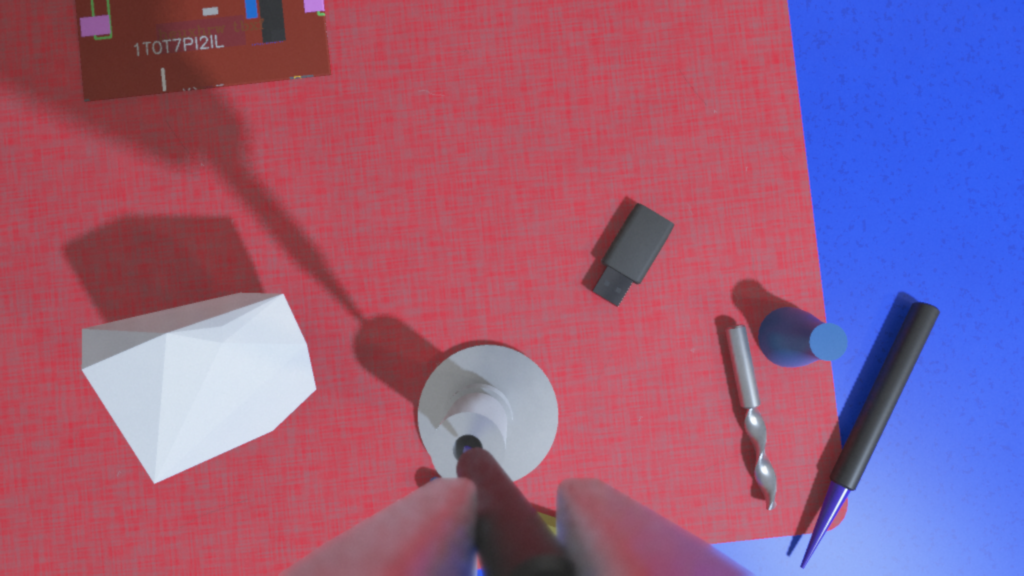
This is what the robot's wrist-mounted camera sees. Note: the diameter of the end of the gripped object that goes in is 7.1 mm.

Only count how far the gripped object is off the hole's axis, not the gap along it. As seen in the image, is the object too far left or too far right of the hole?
Too far left
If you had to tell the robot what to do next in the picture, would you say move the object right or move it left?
I'd say move it right.
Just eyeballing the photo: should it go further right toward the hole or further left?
It should go further right.
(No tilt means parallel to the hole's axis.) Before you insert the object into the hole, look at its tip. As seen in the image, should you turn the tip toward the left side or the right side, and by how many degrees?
The right side, 6 degrees
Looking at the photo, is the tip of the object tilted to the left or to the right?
To the left.
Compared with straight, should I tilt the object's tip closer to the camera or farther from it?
Closer to the camera.
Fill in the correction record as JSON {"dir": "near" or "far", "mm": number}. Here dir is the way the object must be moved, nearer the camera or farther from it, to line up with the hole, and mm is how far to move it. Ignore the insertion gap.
{"dir": "far", "mm": 1.7}
